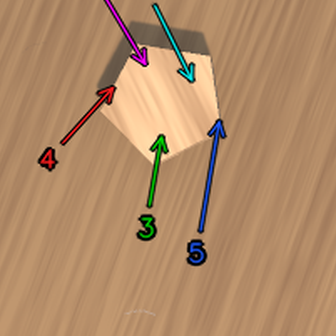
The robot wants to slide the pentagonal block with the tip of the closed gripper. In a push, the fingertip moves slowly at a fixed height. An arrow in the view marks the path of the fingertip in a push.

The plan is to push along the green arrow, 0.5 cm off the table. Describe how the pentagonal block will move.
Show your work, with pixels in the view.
The push goes from [149, 205] to [161, 137].
In the view, it goes mostly up.
The center of mass is at [166, 102].
The push's line passes through the center of mass.
Pushing up, through the center of mass, slides it with almost no turn.
Answer: It slides along with almost no turn.
